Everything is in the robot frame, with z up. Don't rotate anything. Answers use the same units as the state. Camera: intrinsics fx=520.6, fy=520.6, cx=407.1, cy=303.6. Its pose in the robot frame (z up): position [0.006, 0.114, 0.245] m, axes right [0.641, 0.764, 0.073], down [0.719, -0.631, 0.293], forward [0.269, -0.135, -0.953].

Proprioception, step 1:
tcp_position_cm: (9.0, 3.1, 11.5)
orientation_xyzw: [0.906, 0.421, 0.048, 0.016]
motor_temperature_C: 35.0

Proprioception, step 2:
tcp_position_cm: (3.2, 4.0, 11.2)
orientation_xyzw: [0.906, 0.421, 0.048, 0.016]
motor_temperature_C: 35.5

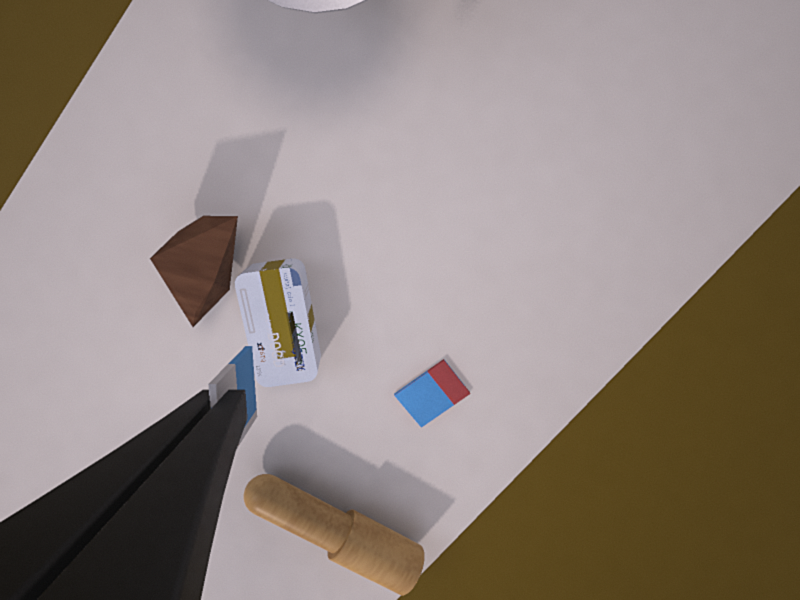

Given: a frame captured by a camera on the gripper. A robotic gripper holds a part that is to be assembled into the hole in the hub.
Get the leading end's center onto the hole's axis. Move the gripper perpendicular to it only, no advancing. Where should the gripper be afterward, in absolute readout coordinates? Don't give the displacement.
(4.3, 3.5, 11.2)
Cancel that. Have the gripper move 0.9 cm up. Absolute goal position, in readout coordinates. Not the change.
(3.2, 4.0, 12.1)
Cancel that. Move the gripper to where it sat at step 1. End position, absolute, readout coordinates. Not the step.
(9.0, 3.1, 11.5)
